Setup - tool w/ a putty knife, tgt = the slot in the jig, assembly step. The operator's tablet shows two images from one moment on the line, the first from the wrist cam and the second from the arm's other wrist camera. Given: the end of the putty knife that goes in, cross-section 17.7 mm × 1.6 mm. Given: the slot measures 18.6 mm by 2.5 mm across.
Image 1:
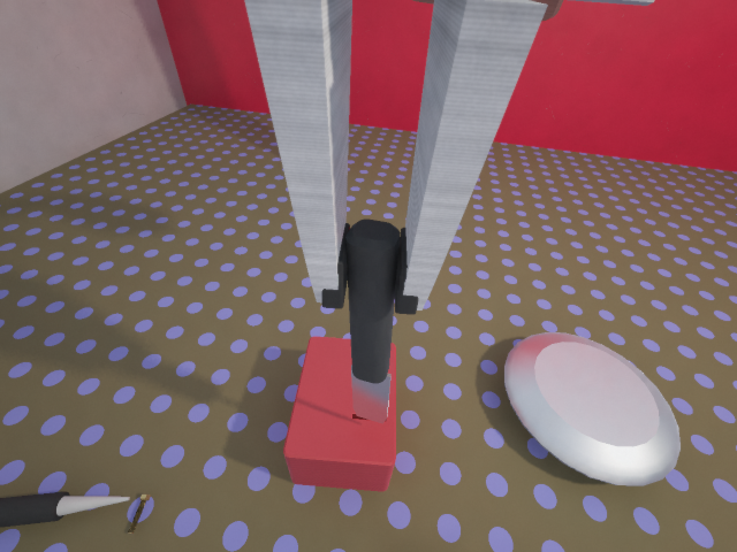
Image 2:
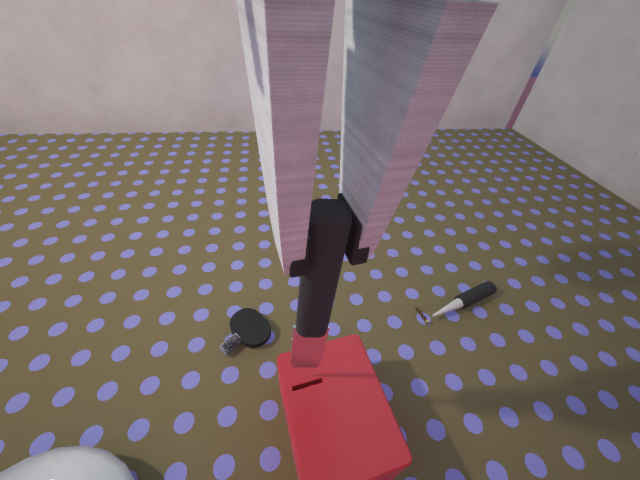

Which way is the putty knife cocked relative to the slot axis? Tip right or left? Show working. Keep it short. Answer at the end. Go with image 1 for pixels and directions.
Tip at [370, 419]
50 mm back along its center line: [371, 363]
If it were straight, that would be at [376, 365]
The difference has a component of 5.8 px left
At about 2.38 px/mm, that's 5.8 / 2.38 = 2.4 mm
Its top leans asin(2.4 / 50) = 3° that way, so its tip points right
Final answer: Right

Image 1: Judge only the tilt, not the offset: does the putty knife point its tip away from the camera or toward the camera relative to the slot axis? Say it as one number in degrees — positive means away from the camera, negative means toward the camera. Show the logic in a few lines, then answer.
If it were straight, the putty knife would be seen about 25° from end-on
It's seen about 26° from end-on
Its top leans 26 - 25 = 1° away from the camera, so its tip points toward the camera
Final answer: -1

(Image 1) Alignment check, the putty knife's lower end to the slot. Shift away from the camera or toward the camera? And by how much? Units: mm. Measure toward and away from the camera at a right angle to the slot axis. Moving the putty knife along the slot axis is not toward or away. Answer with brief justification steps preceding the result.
Image 1: tip at [370, 419], slot at [369, 417]
Image 2: tip at [305, 366], slot at [307, 384]
Let g be the gap along the axis, d the offset away from image 1's camera, and s the offset to the right in image 1
s ≈ 0.6 mm
In image 1 it looks -1.0 mm out along the axis: 0.43 g + 0.9 d = -1.0
In image 2 it looks 9.0 mm out along the axis: 0.36 g - 0.9 d - 0.25 s = 9.0
Solving: g = 10.3 mm, d = -6.0 mm
Final answer: 6.0 mm away

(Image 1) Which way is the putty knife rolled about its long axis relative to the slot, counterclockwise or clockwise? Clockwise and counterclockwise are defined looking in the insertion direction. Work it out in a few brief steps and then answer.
Across its tip, its midline runs from [357, 415] to [383, 423]
Matched to the slot, that would run from [356, 418] to [383, 420]
So it's rolled about 14° clockwise
Final answer: Clockwise

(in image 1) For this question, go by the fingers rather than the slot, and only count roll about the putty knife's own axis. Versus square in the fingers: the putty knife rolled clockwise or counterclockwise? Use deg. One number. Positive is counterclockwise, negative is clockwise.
-14
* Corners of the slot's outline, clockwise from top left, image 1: [352, 413], [386, 416], [385, 420], [352, 418]
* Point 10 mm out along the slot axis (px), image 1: [370, 408]
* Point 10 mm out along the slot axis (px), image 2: [308, 377]
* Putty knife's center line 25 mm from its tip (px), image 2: [308, 346]
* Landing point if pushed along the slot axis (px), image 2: [304, 374]
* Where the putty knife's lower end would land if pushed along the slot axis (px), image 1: [369, 428]
